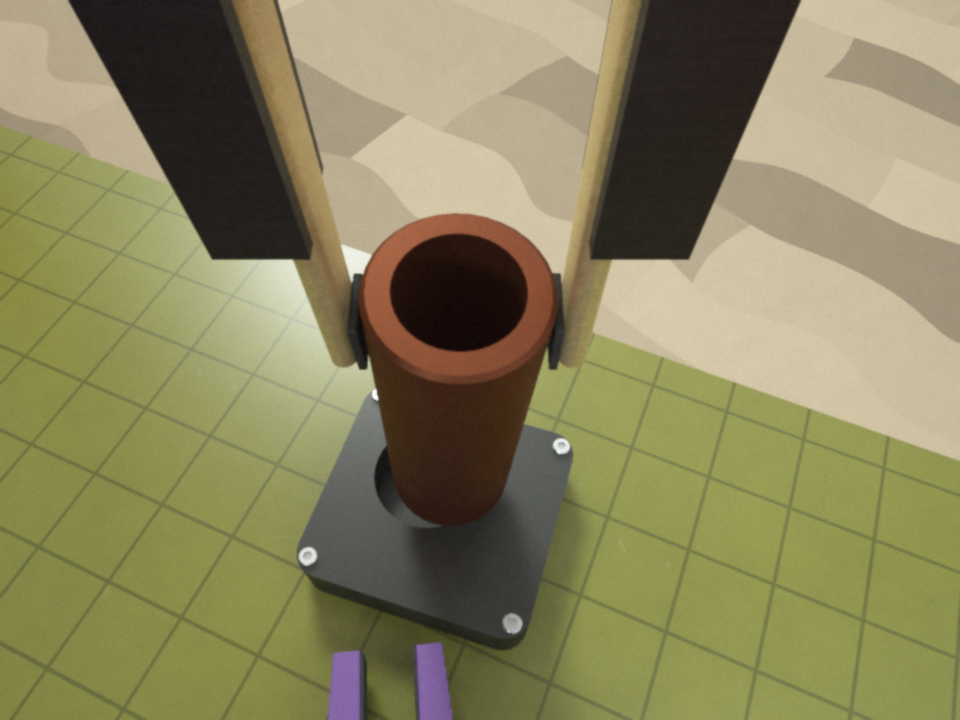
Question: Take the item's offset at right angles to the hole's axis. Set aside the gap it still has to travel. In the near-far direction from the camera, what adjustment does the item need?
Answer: Move it farther from the camera.

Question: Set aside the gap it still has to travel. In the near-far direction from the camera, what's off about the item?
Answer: It's too near the camera.

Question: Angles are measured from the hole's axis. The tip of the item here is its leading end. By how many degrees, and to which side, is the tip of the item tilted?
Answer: 2° to the left

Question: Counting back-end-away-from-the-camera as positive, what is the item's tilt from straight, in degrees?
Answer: -6 degrees

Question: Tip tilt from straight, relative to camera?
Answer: 6° away from the camera.

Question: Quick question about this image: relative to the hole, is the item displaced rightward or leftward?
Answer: It's displaced rightward.
